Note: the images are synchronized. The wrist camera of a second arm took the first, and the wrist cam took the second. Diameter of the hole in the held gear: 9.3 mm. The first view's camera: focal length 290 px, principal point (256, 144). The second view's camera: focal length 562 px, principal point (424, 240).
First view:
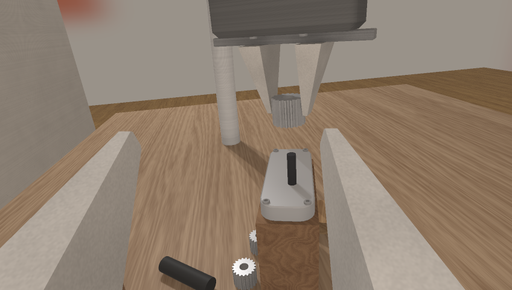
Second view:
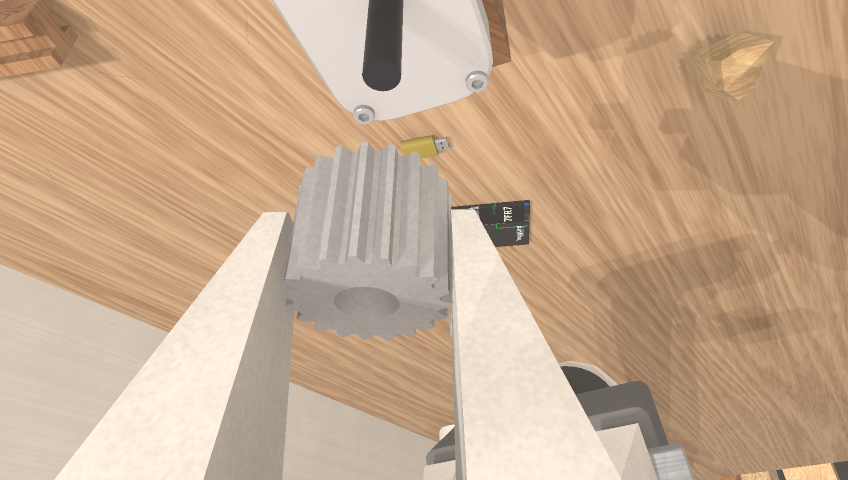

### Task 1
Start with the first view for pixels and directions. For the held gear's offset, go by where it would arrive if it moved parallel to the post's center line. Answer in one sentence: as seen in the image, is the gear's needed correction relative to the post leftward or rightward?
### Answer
Its needed correction is rightward.
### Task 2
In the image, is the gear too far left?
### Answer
Yes
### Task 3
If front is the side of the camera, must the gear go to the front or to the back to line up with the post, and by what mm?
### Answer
To the back, 2 mm.
